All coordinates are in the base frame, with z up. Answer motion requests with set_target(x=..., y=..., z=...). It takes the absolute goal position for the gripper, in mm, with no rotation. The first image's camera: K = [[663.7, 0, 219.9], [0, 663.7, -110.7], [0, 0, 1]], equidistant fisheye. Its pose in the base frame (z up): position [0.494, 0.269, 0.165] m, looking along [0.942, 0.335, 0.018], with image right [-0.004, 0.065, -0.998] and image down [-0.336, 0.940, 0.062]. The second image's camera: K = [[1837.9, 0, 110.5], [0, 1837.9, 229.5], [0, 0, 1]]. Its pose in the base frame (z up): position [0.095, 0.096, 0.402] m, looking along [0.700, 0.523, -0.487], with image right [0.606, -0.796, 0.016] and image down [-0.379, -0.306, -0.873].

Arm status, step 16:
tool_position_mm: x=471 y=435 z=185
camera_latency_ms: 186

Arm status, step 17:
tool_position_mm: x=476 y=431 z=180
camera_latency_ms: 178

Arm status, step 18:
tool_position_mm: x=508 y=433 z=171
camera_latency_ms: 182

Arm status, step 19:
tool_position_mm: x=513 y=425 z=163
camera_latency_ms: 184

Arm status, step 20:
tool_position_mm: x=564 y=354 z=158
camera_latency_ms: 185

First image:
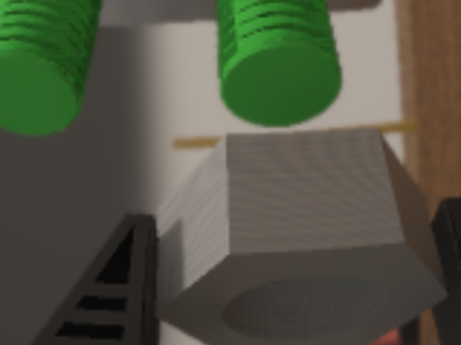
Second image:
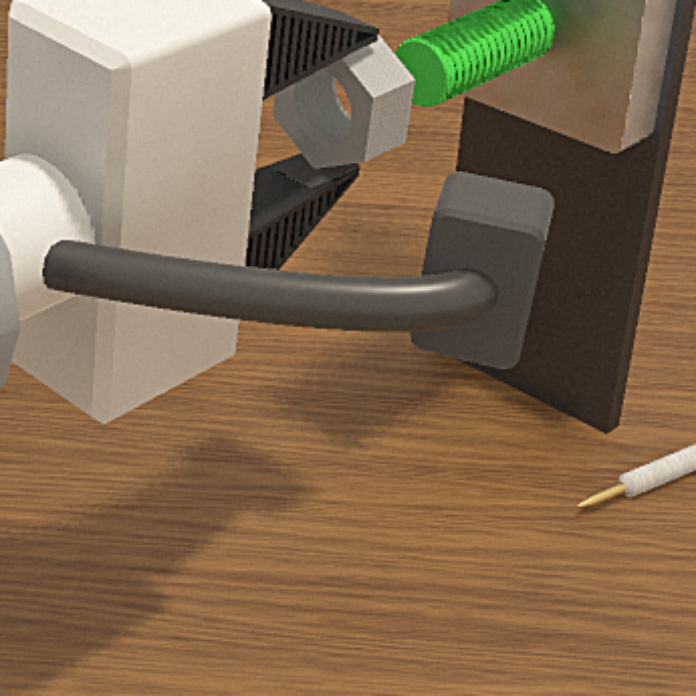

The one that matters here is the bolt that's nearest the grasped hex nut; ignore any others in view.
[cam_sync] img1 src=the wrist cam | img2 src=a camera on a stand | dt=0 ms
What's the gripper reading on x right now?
564
